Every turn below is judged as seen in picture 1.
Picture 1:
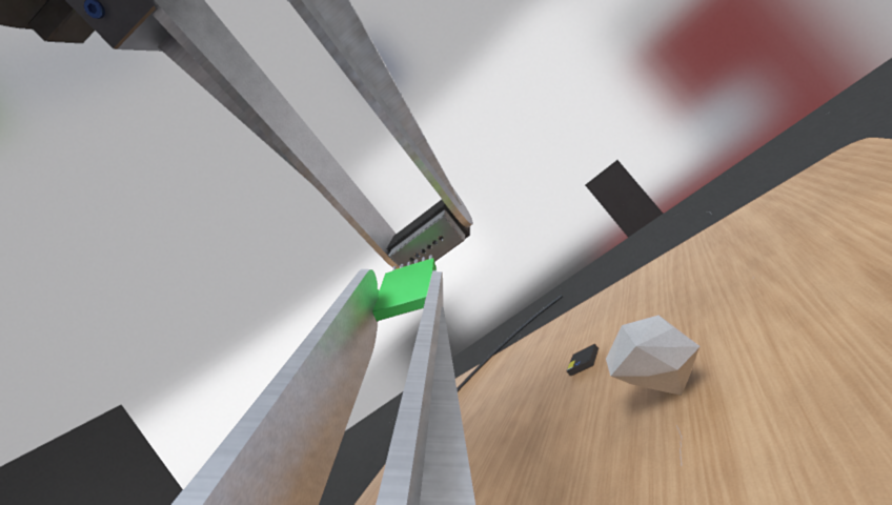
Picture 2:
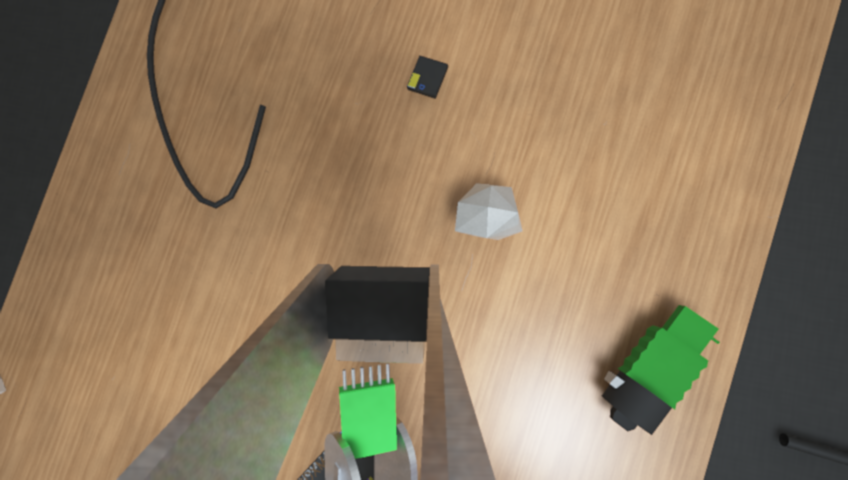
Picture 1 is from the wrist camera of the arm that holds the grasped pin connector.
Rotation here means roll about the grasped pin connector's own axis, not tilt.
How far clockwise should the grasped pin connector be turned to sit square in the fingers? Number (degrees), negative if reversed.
+19
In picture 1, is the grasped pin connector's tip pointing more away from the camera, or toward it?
Away
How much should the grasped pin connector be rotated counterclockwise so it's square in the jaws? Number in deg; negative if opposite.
-19
